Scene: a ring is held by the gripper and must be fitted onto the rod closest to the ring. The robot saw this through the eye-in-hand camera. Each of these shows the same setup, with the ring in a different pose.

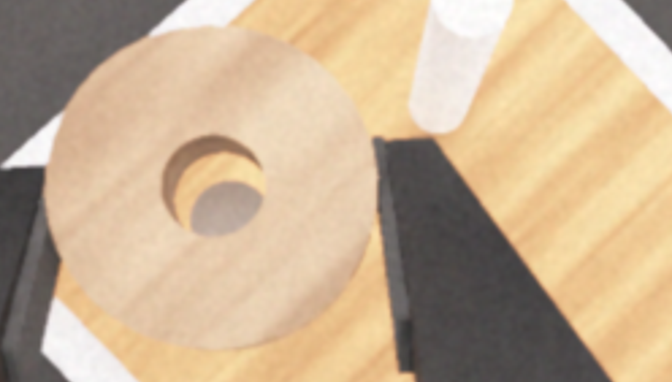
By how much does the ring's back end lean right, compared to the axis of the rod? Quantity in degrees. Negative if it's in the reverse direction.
0
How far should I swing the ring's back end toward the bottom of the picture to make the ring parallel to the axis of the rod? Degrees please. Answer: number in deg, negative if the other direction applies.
0
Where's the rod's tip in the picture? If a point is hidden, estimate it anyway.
(231, 220)

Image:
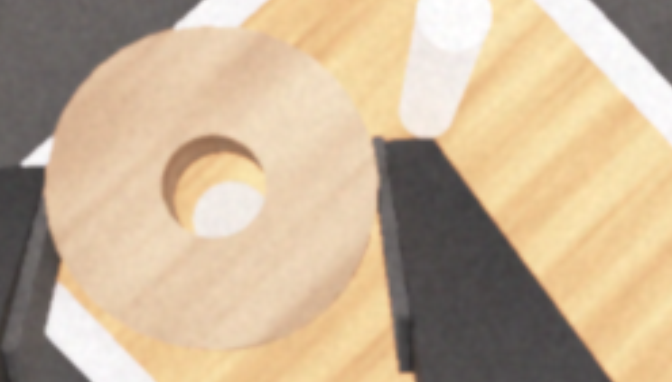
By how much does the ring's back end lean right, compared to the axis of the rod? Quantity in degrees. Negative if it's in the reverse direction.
0
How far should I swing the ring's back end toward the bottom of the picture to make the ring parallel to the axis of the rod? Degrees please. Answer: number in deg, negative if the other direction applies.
0
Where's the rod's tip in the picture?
(232, 219)

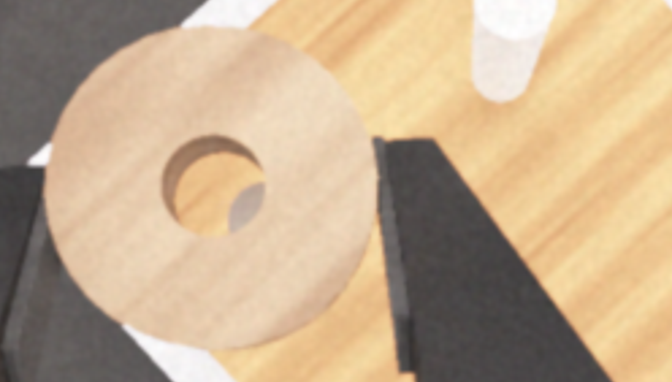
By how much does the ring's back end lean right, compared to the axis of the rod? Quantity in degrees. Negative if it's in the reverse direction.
4
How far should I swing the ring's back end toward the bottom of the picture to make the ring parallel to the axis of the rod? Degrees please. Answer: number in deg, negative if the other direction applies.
5
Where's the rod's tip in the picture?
(268, 221)

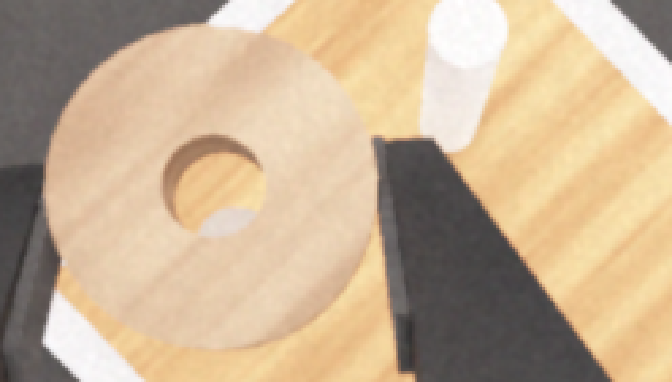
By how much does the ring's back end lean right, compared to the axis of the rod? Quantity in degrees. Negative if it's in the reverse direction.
2
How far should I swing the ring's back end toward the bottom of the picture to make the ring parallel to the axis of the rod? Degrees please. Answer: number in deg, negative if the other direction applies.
0
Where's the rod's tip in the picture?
(235, 245)

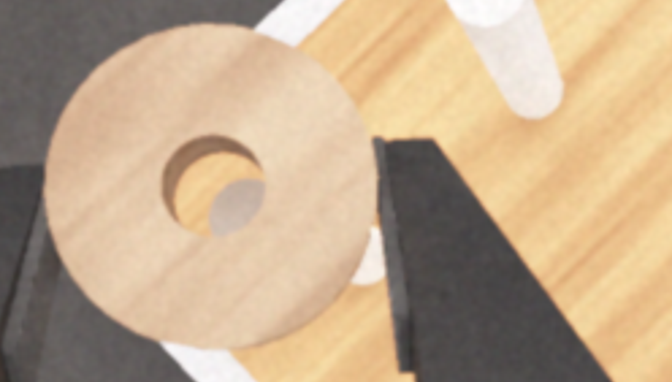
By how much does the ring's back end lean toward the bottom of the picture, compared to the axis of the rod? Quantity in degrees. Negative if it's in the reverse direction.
-5
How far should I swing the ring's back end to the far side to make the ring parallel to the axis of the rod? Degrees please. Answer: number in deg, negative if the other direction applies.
11
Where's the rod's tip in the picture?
(248, 218)

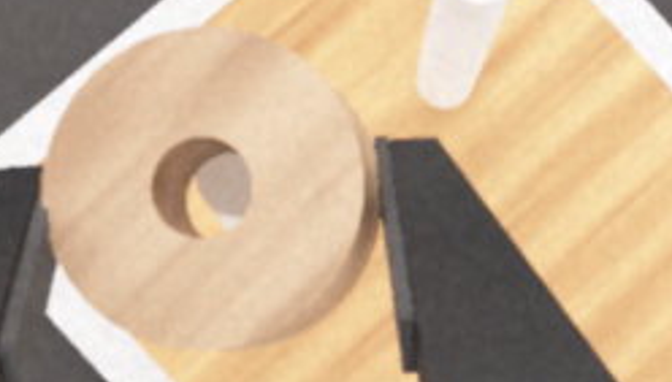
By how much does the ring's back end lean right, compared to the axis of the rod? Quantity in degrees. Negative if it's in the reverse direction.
-10
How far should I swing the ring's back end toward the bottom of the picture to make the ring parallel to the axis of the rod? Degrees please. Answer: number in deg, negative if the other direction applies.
-1
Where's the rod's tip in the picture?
(236, 176)

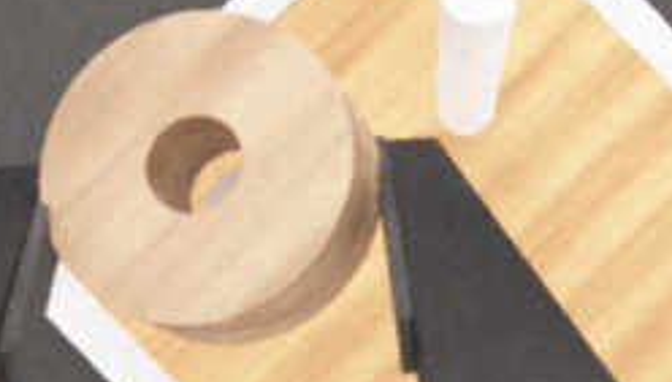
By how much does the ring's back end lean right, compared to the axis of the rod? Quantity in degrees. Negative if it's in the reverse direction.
-12
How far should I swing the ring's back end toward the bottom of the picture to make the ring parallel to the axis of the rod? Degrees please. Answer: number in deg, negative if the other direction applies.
6
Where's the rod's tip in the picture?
(244, 205)

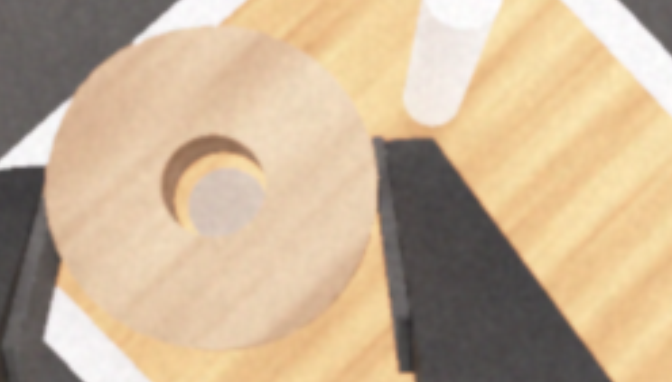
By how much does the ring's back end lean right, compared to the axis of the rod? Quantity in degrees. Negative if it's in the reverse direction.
0
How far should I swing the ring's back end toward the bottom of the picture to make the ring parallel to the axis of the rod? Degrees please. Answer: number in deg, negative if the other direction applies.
0
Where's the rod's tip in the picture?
(228, 207)
